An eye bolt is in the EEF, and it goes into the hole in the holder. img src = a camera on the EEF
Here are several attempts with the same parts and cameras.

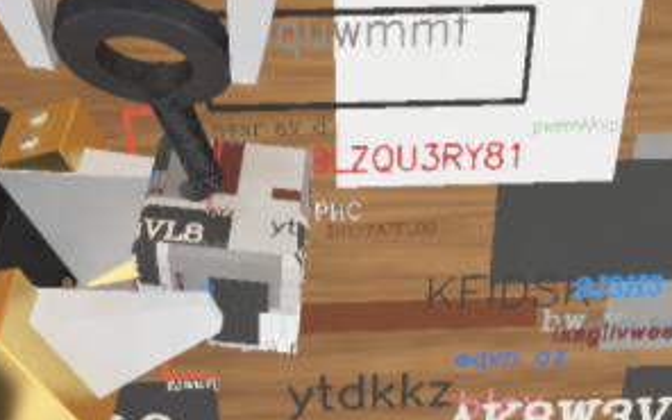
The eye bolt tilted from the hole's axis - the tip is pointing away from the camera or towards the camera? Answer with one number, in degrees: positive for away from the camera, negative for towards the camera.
27

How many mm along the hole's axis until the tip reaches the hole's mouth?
3.1 mm

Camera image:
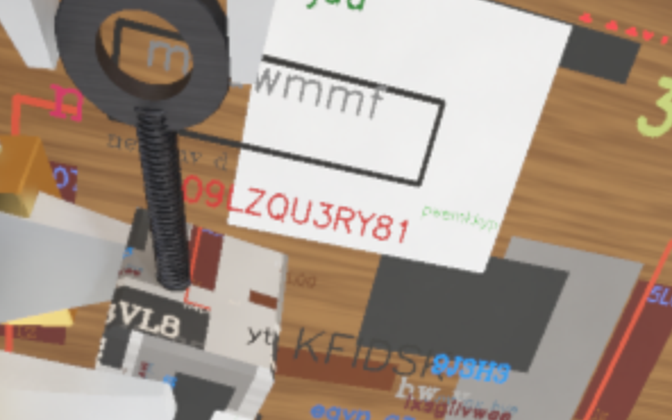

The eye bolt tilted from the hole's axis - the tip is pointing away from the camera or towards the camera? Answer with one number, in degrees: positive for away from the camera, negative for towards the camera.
2

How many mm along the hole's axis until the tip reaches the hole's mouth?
2.5 mm

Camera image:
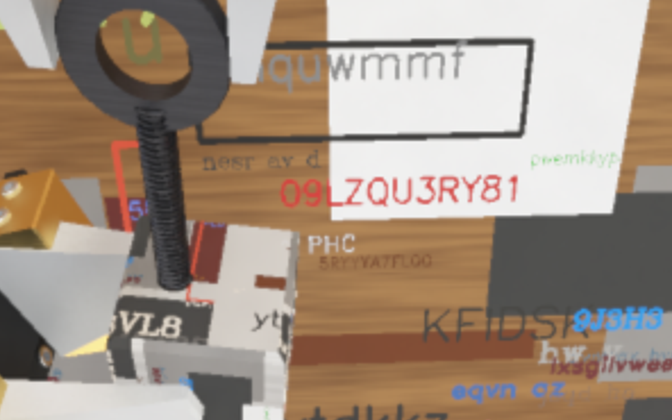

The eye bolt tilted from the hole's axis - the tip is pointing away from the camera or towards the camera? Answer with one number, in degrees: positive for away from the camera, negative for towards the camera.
0

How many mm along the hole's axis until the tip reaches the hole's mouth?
0.2 mm

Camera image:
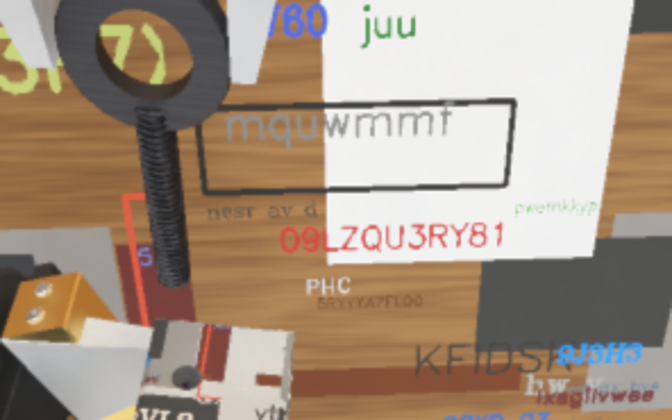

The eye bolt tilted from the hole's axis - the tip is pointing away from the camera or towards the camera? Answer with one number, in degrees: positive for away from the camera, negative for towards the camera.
0

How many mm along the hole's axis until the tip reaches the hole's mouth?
29.3 mm

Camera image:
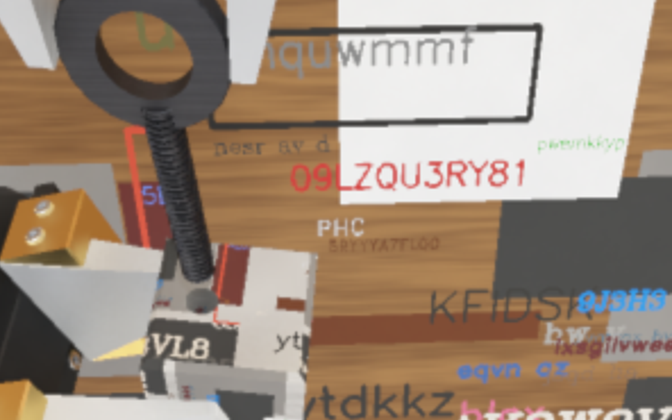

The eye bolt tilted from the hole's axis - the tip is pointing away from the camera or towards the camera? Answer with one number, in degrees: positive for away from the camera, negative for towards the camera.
-2

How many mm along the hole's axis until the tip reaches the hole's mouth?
10.3 mm

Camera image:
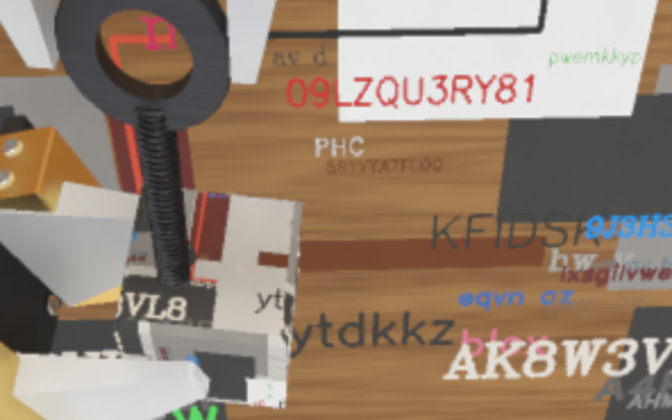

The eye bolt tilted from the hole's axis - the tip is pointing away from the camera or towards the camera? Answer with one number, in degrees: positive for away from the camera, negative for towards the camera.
-9

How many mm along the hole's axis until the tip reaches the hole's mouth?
0.6 mm

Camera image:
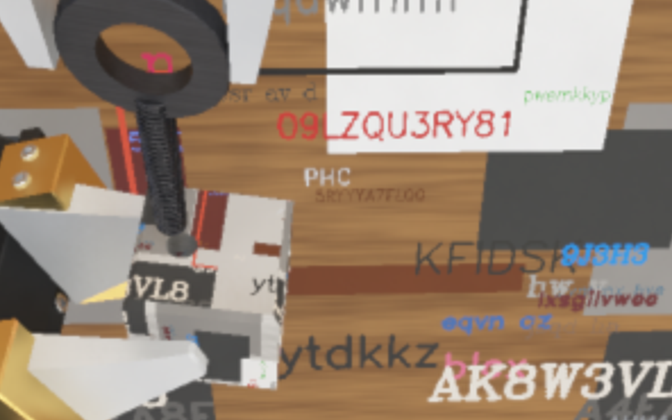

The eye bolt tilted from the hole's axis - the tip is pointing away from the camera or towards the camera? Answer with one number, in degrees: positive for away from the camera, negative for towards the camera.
10

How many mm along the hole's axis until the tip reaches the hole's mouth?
12.9 mm

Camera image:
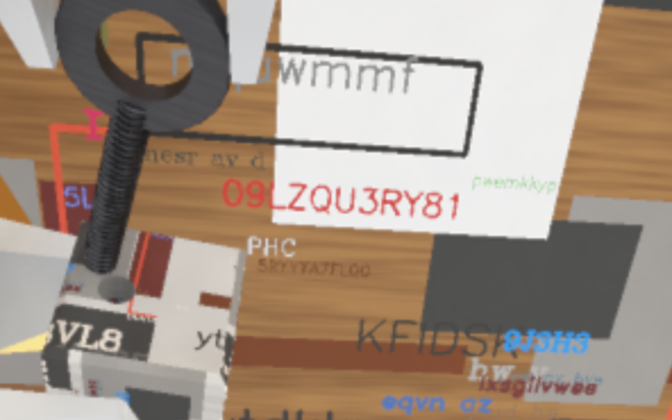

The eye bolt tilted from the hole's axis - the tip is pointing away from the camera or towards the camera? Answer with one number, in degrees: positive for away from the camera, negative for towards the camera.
3

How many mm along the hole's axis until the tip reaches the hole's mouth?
1.1 mm
